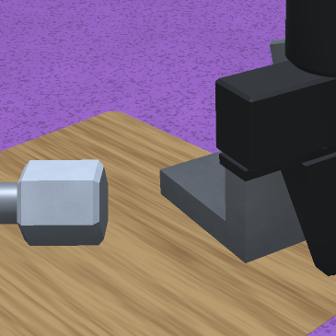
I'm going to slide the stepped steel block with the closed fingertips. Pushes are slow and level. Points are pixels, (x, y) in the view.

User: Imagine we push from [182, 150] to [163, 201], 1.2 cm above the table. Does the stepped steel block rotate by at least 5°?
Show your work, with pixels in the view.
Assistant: In the view, it goes mostly down.
The center of mass is at [244, 198]. Projected to the push's height, it's at [244, 205].
The push's line passes left of the center of mass.
Pushing down, left of the center of mass, turns it counterclockwise.
Answer: Yes.
